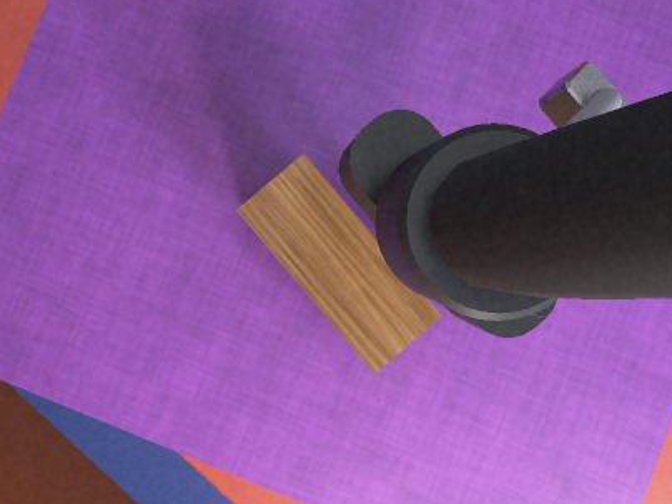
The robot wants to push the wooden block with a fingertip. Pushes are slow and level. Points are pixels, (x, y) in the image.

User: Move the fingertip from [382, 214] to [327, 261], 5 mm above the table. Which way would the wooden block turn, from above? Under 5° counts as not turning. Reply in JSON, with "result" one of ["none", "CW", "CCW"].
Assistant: {"result": "none"}
